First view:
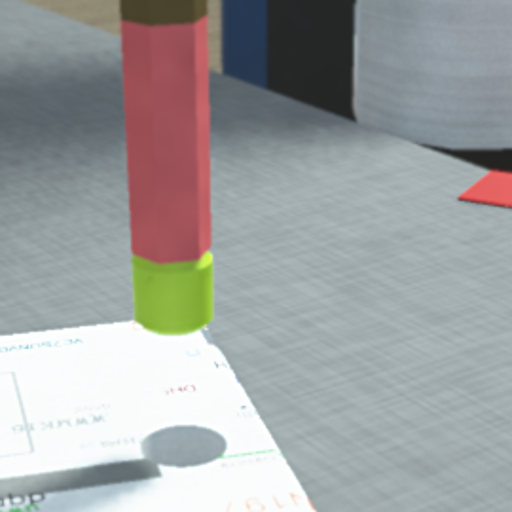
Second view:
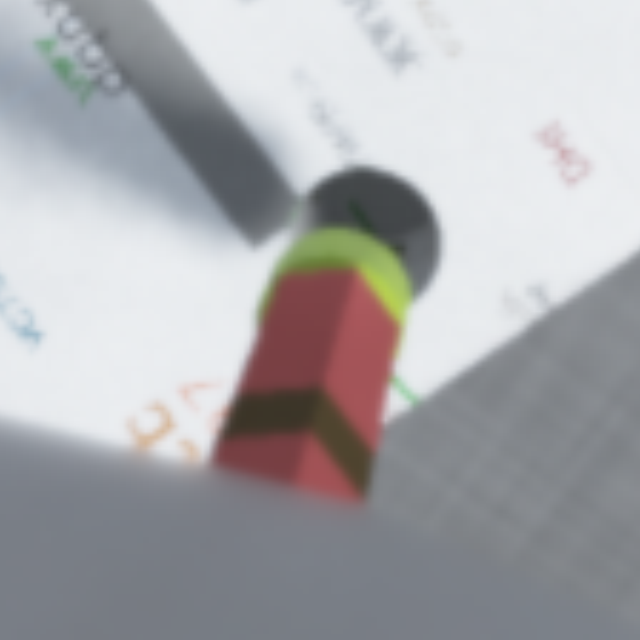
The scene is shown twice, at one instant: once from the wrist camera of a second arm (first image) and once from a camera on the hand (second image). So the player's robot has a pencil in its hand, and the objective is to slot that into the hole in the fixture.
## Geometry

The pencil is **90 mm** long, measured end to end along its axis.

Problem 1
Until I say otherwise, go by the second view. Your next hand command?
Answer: It's lined up and straight, so push it straight in.
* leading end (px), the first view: (174, 323)
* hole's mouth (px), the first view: (183, 445)
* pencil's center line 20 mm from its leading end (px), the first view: (168, 152)
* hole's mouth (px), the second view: (365, 243)
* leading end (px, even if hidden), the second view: (338, 295)
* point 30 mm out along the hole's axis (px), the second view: (329, 364)
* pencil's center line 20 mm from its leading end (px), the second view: (311, 385)
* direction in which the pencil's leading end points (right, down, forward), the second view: [0.00, -0.35, 0.94]
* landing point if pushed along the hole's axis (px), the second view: (357, 236)
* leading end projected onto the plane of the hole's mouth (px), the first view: (178, 446)
